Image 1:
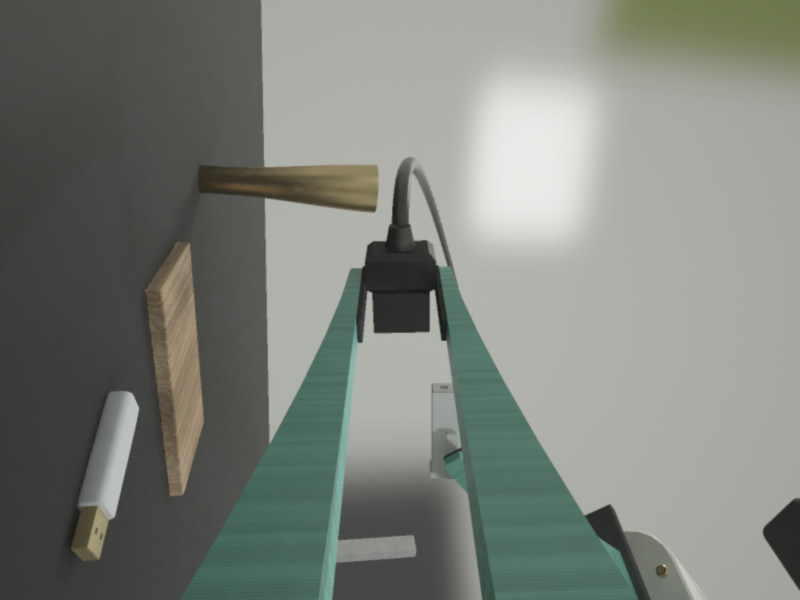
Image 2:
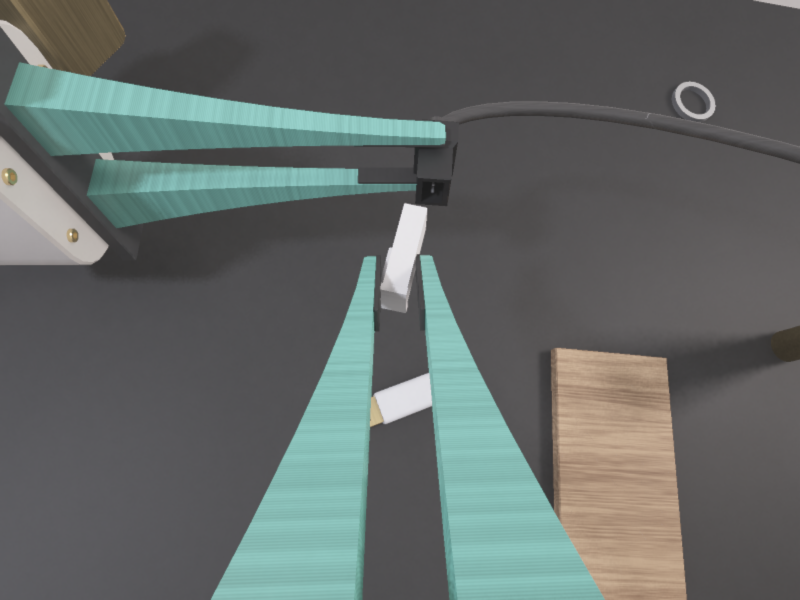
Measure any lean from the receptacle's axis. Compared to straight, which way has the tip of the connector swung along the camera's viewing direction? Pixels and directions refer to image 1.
Away from the camera
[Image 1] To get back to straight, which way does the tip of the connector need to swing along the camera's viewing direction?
Toward the camera
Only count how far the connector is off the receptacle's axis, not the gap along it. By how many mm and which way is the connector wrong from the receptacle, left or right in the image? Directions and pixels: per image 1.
14.6 mm right
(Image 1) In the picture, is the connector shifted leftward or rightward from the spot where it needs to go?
It's shifted rightward.
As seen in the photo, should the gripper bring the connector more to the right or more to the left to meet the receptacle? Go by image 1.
It should bring it more to the left.
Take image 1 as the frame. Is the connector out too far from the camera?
No
